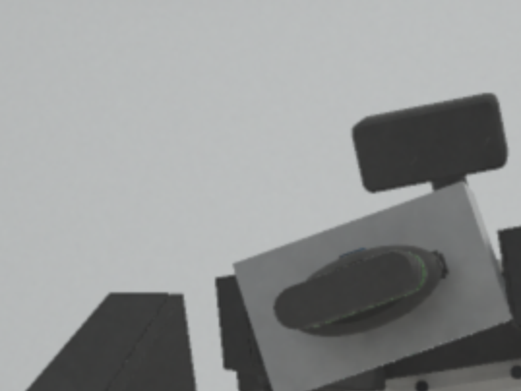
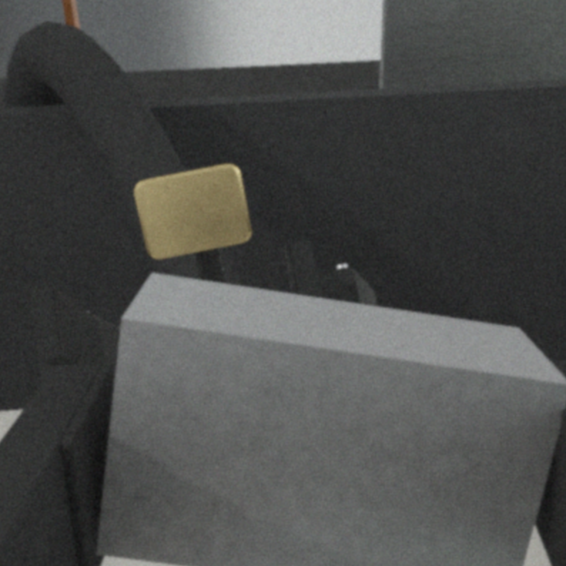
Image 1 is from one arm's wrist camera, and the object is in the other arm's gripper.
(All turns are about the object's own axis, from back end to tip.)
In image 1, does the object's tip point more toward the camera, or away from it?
toward
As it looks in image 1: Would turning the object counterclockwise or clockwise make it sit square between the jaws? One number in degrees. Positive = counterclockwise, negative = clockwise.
-10
